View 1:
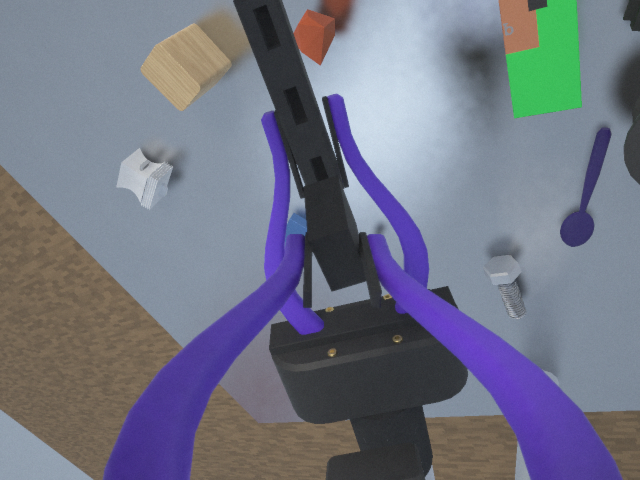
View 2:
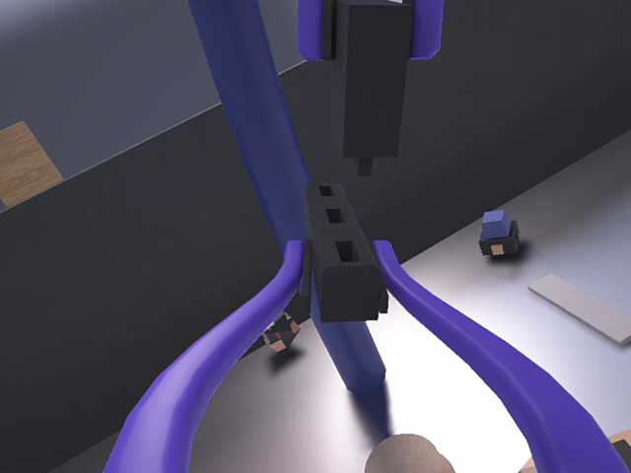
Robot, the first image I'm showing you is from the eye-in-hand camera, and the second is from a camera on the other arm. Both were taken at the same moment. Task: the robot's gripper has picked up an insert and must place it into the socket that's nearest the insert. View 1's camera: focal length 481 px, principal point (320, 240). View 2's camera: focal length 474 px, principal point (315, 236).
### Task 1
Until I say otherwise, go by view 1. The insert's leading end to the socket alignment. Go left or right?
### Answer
Left
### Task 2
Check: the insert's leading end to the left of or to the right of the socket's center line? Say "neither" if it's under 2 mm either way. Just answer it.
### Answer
Right
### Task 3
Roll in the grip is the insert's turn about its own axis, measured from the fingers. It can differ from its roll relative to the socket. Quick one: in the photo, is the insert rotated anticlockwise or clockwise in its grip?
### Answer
It's rotated anticlockwise in its grip.
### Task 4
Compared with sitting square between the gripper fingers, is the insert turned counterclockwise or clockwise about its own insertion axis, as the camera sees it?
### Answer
Counterclockwise
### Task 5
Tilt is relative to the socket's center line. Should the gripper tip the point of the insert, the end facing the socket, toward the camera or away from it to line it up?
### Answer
Away from it
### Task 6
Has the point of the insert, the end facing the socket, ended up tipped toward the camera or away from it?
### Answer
Toward the camera
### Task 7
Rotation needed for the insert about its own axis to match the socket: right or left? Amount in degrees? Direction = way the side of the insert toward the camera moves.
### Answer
Right, 1°
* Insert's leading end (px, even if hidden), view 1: (329, 195)
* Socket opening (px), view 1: (320, 172)
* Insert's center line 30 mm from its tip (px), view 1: (336, 244)
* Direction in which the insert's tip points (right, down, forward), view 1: [-0.07, -0.61, 0.79]
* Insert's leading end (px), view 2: (360, 167)
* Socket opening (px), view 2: (347, 251)
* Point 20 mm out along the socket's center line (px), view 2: (349, 181)
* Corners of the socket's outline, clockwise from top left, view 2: (335, 241), (352, 240), (360, 261), (341, 262)
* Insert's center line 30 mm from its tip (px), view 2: (367, 44)
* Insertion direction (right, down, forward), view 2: [0.00, 0.93, 0.37]
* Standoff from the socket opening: 24 mm
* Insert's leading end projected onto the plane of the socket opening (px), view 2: (357, 250)
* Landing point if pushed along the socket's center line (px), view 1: (326, 170)
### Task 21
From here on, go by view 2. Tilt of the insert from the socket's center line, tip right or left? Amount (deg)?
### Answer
Left, 1°
